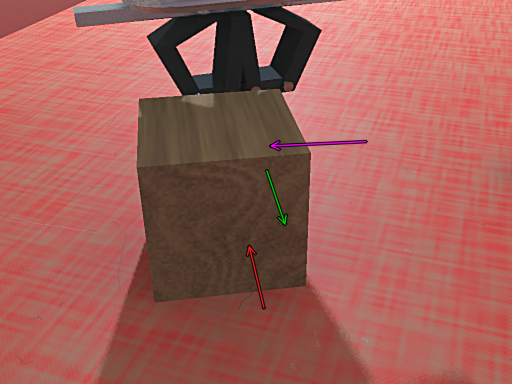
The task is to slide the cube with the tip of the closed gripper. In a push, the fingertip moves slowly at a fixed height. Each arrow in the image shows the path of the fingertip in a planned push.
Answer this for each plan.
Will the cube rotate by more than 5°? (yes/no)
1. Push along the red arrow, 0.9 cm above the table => yes
